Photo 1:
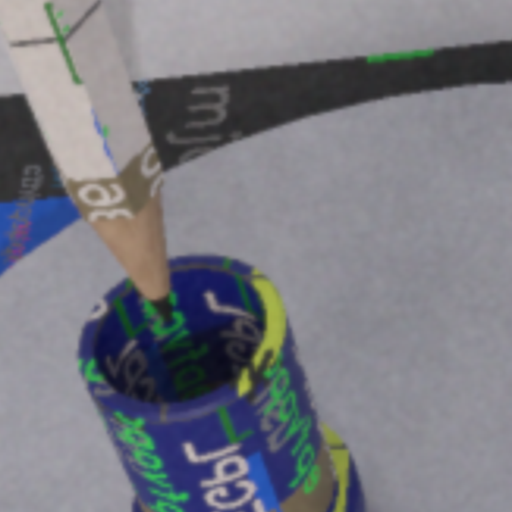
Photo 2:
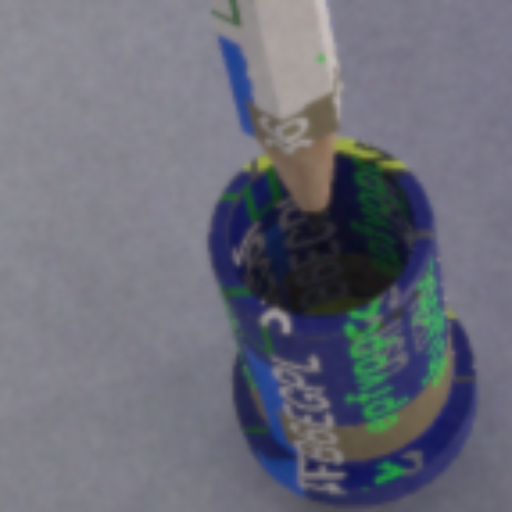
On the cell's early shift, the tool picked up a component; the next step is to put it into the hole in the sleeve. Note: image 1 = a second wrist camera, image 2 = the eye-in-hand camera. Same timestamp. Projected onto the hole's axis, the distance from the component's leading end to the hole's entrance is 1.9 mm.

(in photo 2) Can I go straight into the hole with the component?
Yes. It's lined up and straight, so guide it straight in.
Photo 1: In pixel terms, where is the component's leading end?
[168, 319]
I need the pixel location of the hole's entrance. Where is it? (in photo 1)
[179, 332]
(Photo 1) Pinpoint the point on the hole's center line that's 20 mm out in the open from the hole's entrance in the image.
[118, 175]
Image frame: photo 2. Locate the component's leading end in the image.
[318, 225]
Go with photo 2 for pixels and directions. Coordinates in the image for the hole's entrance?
[321, 232]
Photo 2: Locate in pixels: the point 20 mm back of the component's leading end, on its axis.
[287, 84]
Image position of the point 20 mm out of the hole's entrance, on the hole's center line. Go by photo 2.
[289, 93]
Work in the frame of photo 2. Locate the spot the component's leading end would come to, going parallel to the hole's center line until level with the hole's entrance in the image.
[321, 237]
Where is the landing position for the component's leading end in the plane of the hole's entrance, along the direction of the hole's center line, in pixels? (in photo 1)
[173, 333]
